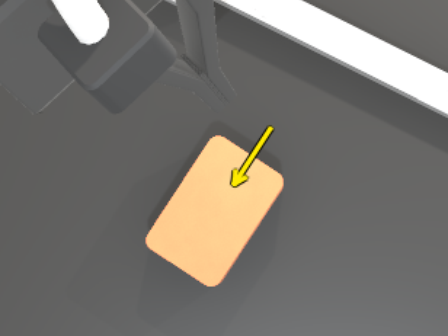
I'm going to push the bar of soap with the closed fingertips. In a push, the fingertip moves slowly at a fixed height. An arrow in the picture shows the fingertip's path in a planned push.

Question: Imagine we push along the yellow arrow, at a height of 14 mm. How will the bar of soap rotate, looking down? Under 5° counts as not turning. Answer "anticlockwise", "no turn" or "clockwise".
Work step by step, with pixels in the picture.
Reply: The push goes from (270, 128) to (234, 184).
In the picture, it goes mostly down.
The center of mass is at (216, 211).
The push's line passes through the center of mass.
Pushing down, through the center of mass, slides it with almost no turn.
Answer: no turn
